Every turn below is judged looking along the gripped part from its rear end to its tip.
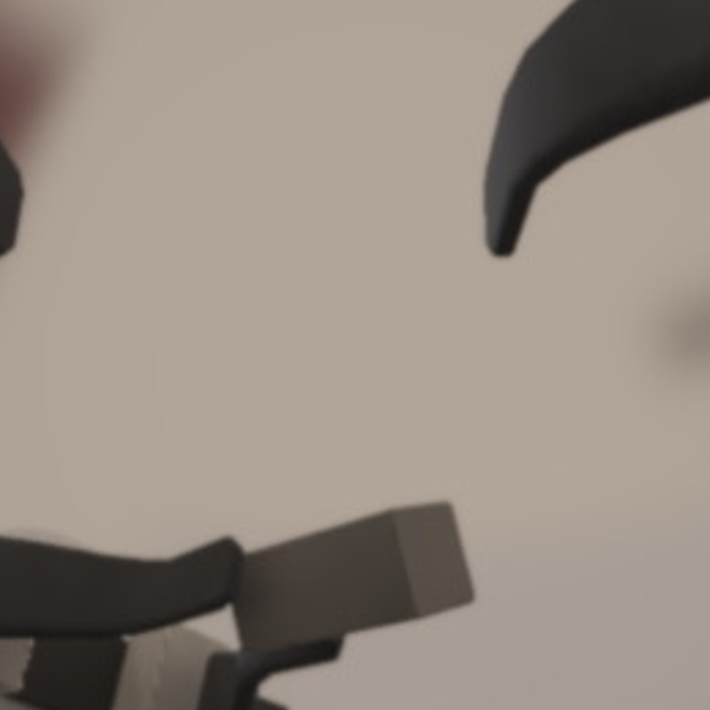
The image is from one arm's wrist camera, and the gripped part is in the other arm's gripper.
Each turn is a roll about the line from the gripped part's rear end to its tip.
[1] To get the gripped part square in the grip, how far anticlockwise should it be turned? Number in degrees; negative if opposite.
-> 31
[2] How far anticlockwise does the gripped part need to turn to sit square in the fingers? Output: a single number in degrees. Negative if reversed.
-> 31
